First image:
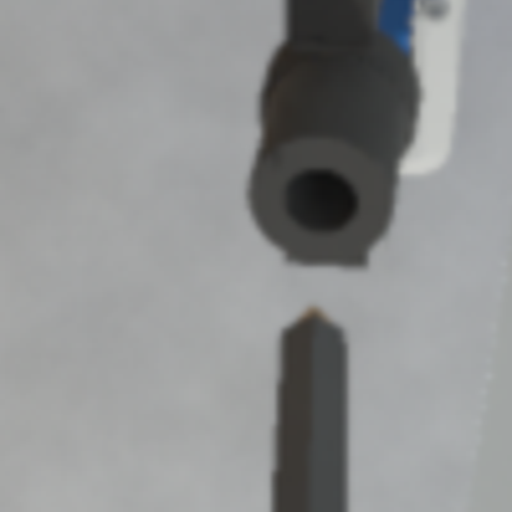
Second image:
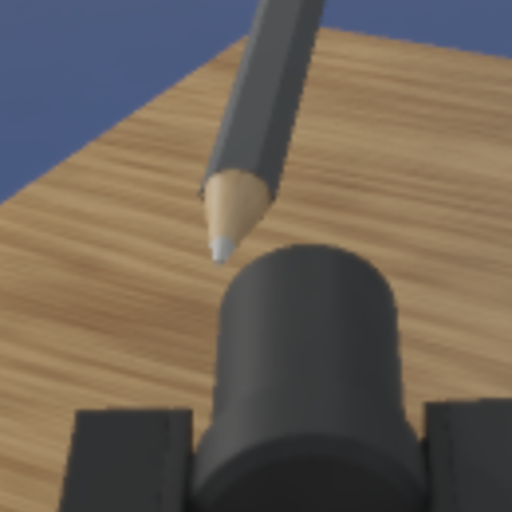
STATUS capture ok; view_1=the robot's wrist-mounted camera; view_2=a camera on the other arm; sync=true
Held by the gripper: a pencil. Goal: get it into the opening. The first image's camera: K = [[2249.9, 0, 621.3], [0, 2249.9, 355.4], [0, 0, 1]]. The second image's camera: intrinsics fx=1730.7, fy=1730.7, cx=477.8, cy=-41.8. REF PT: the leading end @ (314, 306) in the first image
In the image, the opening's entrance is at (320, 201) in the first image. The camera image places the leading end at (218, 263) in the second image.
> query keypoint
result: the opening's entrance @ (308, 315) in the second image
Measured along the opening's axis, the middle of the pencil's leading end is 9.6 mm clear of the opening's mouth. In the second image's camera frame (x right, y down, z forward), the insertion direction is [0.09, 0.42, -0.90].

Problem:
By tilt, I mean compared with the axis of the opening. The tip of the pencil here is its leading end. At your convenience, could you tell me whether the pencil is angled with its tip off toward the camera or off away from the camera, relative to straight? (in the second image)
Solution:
Away
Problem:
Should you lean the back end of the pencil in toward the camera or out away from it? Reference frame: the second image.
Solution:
away
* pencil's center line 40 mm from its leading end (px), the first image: (310, 455)
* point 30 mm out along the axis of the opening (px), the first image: (295, 327)
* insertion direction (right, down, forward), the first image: [-0.02, -0.54, 0.84]
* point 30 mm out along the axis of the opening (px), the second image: (308, 165)
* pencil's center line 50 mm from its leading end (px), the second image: (286, 23)
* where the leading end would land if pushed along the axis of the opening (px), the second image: (214, 316)
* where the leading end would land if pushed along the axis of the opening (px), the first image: (321, 268)
